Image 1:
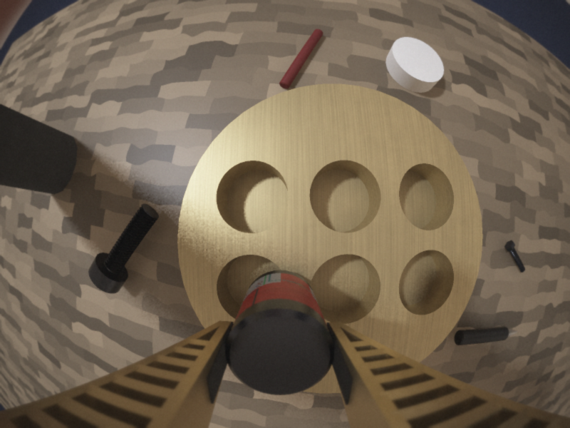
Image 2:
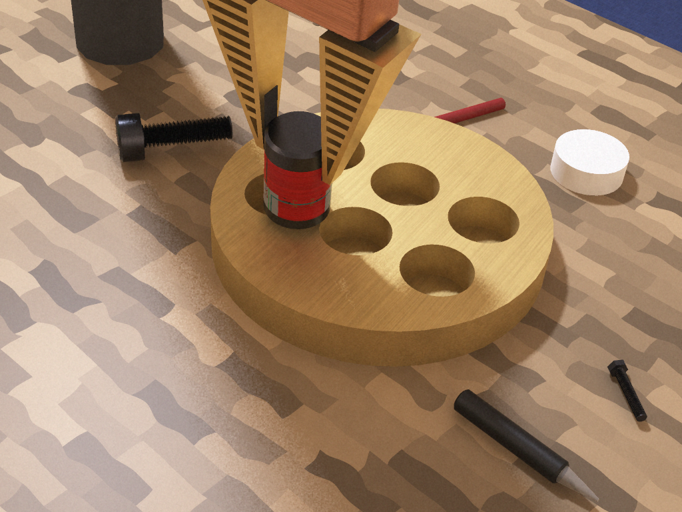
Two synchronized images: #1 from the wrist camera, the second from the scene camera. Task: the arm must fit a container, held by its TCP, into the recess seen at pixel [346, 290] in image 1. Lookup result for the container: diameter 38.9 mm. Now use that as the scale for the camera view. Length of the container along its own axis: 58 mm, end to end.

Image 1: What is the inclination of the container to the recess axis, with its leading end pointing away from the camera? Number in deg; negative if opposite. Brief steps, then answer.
Leading end at [280, 302]
50 mm back along its center line: [279, 348]
If it were straight, that would be at [272, 340]
The difference has a component of 9.8 px away from the camera
At about 2.34 px/mm, that's 9.8 / 2.34 = 4.2 mm
Its tail end leans asin(4.2 / 50) = 5° that way, so its leading end points toward the camera
Answer: -5
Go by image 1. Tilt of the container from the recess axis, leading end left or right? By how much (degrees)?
2° left
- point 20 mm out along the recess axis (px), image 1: [354, 299]
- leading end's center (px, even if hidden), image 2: [296, 207]
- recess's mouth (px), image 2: [356, 230]
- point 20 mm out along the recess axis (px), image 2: [358, 203]
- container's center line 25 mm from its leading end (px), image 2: [298, 176]
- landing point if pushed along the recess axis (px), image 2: [296, 209]
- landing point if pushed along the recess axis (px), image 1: [280, 301]
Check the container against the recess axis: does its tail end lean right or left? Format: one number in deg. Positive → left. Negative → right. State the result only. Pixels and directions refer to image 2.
0
